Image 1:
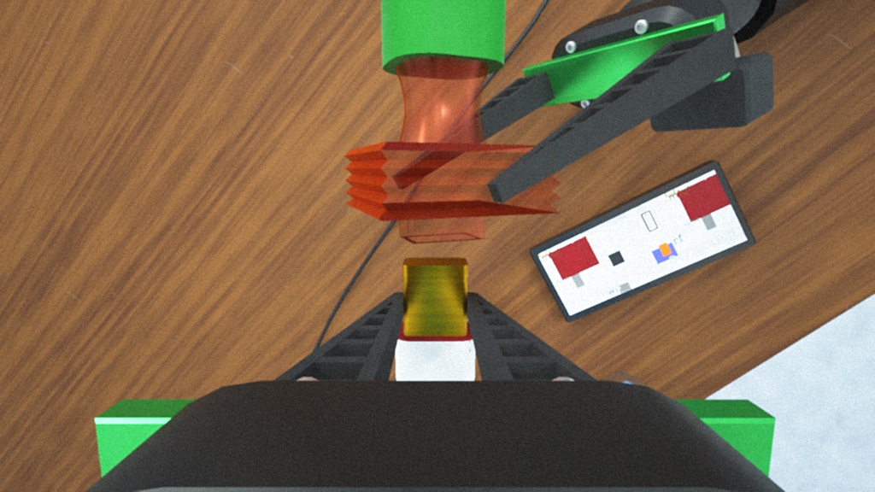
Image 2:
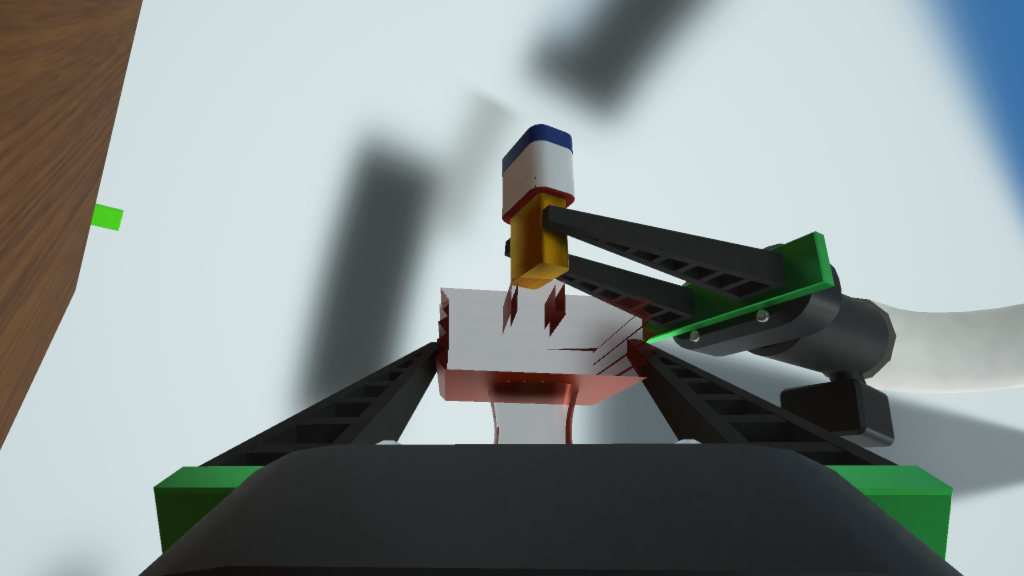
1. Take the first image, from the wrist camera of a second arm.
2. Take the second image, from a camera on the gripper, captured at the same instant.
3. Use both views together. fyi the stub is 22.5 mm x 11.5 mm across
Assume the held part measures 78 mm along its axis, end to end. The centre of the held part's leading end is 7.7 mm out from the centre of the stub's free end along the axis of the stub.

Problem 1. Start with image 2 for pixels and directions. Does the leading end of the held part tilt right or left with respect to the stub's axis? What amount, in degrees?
Right, 1°

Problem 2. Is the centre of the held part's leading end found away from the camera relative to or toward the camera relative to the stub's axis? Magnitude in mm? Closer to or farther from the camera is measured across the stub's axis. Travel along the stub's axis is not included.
Toward, 4.1 mm

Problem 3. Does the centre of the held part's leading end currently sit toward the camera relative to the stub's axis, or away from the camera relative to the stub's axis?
Toward

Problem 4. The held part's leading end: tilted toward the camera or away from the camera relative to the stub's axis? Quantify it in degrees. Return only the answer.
Away, 1°

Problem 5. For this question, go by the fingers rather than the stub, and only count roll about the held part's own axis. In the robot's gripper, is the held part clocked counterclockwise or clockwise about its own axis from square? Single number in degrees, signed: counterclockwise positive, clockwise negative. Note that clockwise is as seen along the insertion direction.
-10

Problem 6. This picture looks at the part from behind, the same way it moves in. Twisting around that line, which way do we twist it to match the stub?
Clockwise.

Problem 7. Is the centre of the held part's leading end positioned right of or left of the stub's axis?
Left

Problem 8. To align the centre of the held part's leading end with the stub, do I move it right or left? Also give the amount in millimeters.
Right, 2.4 mm
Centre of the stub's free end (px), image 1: [435, 261]
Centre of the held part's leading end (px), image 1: [441, 237]
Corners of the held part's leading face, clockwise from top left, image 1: [398, 236], [466, 232], [486, 239], [412, 244]
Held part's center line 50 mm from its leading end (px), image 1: [442, 92]
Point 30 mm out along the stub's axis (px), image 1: [435, 175]
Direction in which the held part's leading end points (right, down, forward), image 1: [0.00, 0.98, 0.19]
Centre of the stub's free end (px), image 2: [538, 277]
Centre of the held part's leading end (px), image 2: [531, 294]
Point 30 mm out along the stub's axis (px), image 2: [540, 363]
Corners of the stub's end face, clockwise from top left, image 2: [508, 284], [541, 261], [571, 268], [536, 290]
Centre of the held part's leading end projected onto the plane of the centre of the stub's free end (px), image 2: [531, 272]
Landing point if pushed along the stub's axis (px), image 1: [441, 258]
